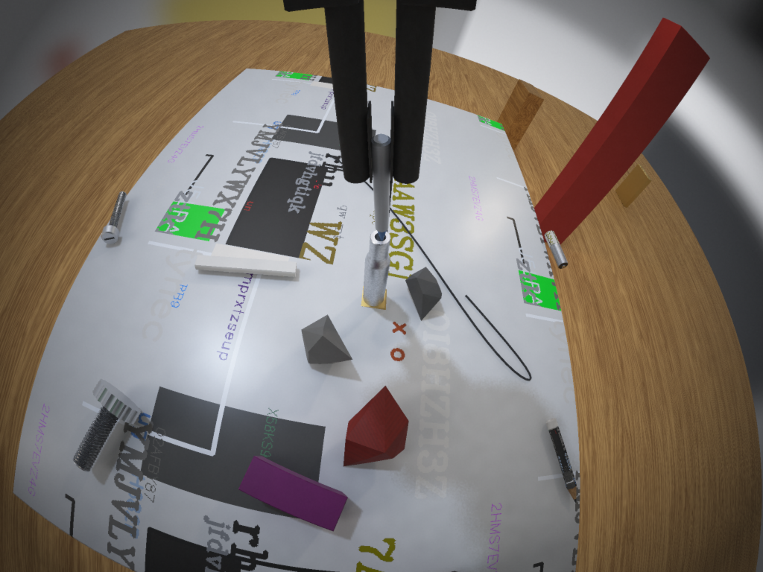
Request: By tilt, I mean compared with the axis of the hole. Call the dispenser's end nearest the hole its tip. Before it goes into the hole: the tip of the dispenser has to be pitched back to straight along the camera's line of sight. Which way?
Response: Toward the lens
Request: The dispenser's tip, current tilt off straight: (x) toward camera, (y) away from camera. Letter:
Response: y
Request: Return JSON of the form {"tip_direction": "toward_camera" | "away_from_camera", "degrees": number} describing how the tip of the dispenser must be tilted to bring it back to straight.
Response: {"tip_direction": "toward_camera", "degrees": 11}
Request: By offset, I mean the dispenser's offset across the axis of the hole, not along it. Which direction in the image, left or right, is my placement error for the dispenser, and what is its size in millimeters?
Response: Right, 1.2 mm
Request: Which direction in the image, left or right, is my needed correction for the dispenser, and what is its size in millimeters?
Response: Left, 1.2 mm
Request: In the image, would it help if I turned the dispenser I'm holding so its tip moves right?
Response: No
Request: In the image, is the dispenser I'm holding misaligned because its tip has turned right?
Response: Yes
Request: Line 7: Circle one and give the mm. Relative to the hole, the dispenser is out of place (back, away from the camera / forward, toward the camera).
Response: Forward, toward the camera, 2.6 mm
